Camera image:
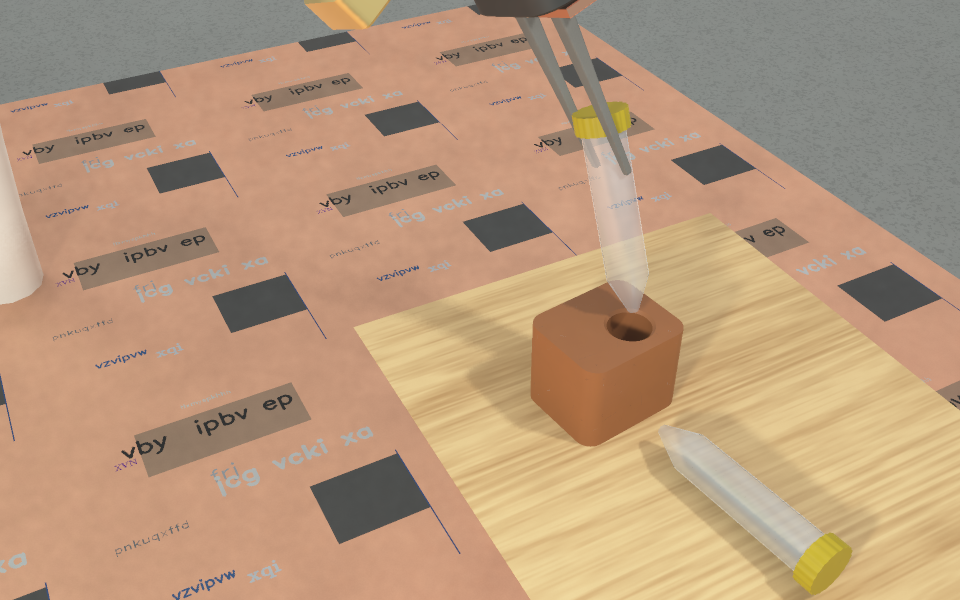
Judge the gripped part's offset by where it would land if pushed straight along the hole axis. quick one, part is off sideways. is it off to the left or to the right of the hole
to the right

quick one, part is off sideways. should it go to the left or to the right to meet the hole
to the left

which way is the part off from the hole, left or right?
right

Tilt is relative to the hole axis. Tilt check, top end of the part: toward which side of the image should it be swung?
Right

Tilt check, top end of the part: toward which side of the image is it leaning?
Left

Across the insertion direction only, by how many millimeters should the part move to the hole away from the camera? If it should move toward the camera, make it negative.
-9.3 mm

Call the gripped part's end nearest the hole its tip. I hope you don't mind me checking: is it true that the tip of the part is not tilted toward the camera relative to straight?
No

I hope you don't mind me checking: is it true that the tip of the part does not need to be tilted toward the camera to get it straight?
Yes

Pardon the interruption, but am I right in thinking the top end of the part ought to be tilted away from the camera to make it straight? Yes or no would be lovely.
No
